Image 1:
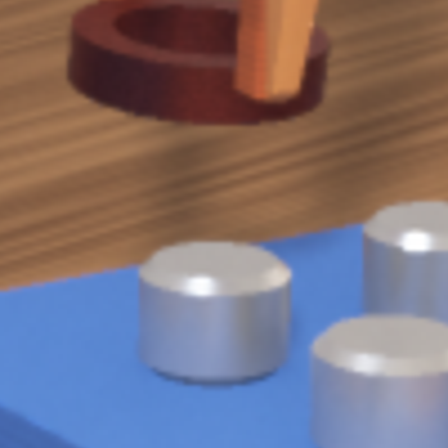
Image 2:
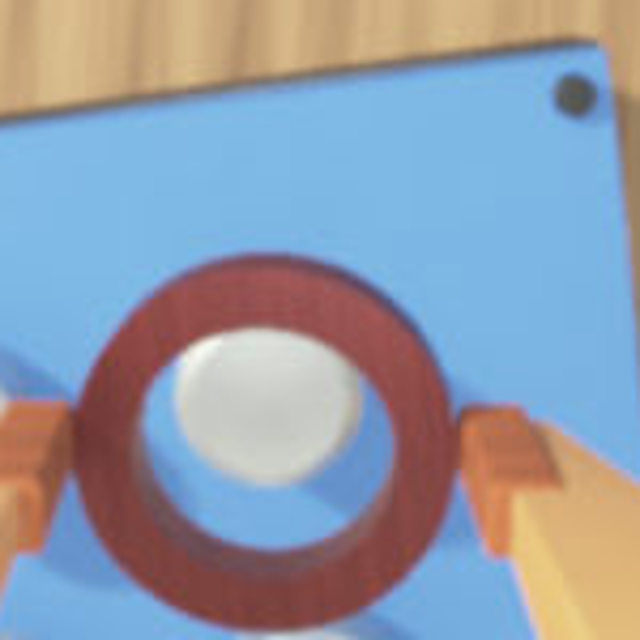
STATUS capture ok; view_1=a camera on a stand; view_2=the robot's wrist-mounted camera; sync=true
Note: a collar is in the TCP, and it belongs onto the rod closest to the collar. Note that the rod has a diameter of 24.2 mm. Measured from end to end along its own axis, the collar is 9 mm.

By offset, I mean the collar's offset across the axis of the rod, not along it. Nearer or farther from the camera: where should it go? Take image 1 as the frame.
farther

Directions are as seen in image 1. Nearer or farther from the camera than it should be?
nearer

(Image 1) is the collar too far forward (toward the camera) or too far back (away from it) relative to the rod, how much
too far forward, 2 mm

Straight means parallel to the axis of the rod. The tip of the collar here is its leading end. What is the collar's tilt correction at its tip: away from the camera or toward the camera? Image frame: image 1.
The tip needs 3° toward the camera.

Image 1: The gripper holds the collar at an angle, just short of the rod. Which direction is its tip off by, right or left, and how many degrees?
Left, 3 degrees

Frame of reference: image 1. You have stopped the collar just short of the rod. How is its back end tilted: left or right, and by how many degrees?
Right, 3°

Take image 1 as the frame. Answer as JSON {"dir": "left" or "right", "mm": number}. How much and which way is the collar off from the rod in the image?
{"dir": "left", "mm": 4}
